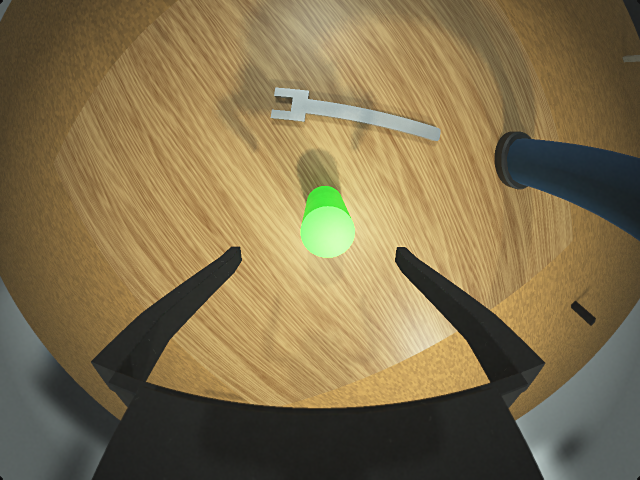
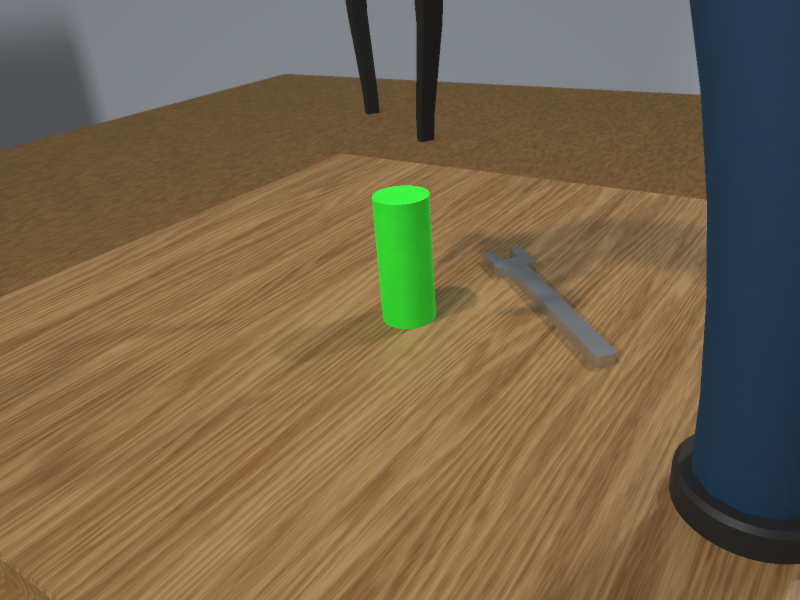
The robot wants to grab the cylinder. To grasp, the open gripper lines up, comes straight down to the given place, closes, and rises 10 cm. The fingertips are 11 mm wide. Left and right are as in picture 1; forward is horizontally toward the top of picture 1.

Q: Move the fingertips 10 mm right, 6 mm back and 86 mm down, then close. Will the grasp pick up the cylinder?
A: Yes

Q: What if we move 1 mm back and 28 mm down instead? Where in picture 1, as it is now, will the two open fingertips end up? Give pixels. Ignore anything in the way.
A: [251, 240] and [385, 241]

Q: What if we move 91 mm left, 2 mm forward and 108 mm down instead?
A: [195, 212] and [281, 210]

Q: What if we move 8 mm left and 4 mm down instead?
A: [231, 251] and [382, 252]

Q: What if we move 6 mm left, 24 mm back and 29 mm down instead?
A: [247, 265] and [375, 266]

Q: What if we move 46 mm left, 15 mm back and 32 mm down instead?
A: [204, 253] and [326, 255]

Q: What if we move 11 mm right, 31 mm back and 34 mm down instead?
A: [270, 271] and [392, 270]

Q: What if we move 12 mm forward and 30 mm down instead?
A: [250, 223] and [386, 223]

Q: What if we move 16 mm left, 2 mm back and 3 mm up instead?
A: [218, 257] and [374, 259]
